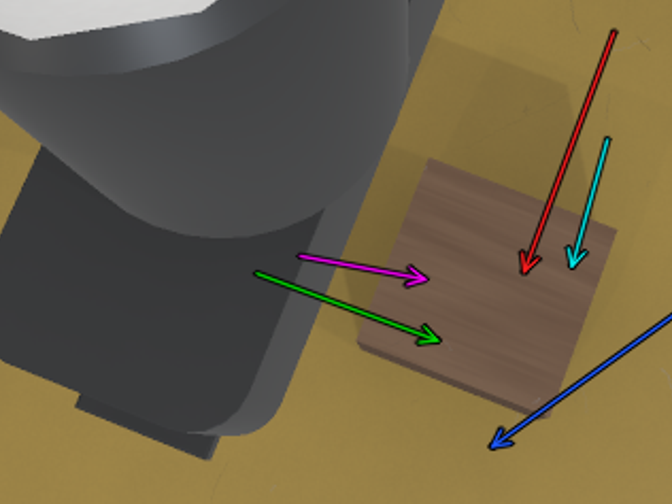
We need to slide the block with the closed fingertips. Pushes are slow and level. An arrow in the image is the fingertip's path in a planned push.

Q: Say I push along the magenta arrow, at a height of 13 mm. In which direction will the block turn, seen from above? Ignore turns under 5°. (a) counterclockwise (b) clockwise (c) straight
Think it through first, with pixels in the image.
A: The push goes from (299, 256) to (425, 279).
In the image, it goes mostly right.
The center of mass is at (484, 291).
The push's line passes through the center of mass.
Pushing right, through the center of mass, slides it with almost no turn.
Answer: c
